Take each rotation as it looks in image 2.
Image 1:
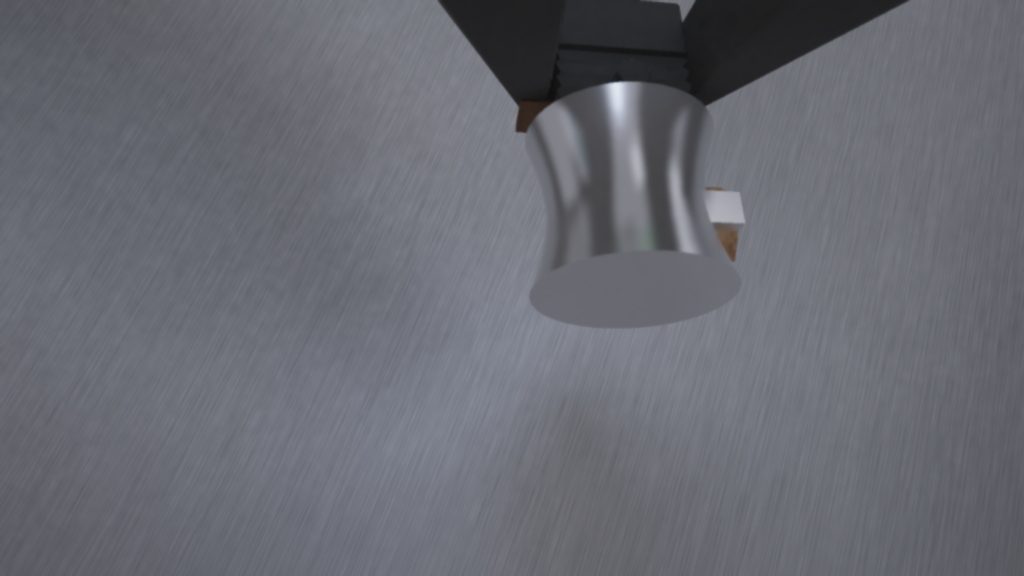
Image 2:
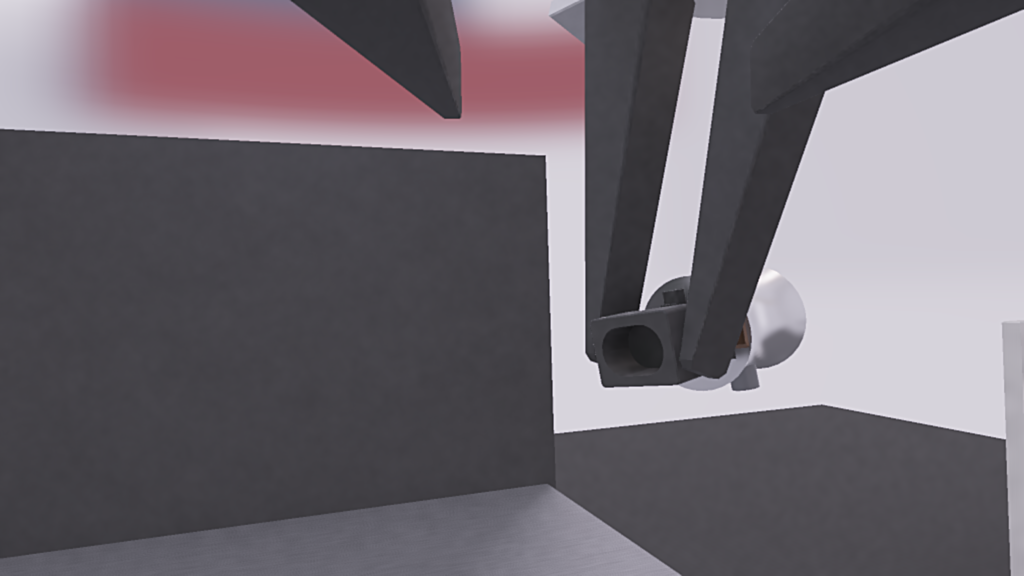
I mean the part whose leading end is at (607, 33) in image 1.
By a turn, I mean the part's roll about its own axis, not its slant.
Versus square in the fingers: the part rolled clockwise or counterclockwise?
Counterclockwise
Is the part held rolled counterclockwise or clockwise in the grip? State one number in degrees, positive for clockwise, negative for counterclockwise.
-7
